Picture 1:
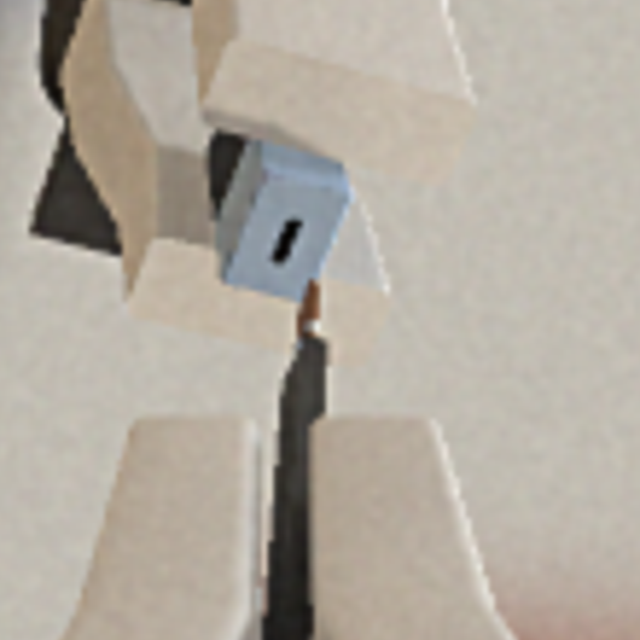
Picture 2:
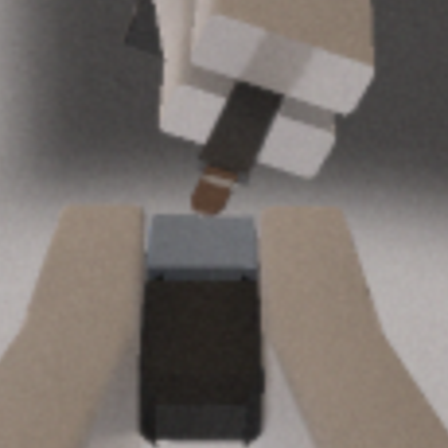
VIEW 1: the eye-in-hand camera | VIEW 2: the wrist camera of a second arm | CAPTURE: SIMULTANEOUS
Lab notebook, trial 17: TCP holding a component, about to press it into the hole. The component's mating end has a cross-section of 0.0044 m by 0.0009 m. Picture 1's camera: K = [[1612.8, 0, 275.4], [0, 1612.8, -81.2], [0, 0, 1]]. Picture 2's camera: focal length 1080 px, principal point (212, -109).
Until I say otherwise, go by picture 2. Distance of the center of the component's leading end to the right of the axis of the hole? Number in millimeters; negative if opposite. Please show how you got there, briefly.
Tip at (202, 213), hole at (202, 242)
Gap along the axis ≈ 6.4 mm
Pushed straight in, it lands at (202, 251)
Its miss has a component of 0.3 px to the right
Scale that way ≈ 8.76 px/mm
Offset = 0.3 / 8.76 = 0.0 mm
So: 0.0
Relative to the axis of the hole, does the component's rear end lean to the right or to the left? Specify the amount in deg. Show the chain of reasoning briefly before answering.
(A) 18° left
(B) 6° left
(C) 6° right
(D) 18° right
Tip at (202, 213)
20 mm back along its center line: (250, 111)
If it were straight, that would be at (203, 113)
The difference has a component of 46.2 px to the right
At about 7.34 px/mm, that's 46.2 / 7.34 = 6.3 mm
Its rear end leans asin(6.3 / 20) = 18° that way, so its tip points to the left
So: D
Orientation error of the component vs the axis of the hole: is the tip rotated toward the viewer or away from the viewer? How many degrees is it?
away, 4°
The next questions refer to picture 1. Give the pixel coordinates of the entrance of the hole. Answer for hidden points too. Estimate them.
(286, 241)
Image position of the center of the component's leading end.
(309, 288)
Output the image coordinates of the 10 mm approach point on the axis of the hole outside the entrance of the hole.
(298, 309)
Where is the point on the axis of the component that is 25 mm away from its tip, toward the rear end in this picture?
(291, 566)
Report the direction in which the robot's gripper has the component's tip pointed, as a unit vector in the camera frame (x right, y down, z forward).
[0.07, -0.62, 0.78]
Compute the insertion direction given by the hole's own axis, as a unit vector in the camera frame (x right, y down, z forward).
[-0.10, -0.38, 0.92]
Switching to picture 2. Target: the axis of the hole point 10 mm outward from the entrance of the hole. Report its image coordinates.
(202, 184)
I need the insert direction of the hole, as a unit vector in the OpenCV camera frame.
[0.00, 0.41, -0.91]
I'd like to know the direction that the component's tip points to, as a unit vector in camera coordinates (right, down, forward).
[-0.31, 0.44, -0.84]
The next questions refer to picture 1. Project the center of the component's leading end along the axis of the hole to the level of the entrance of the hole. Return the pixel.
(301, 245)
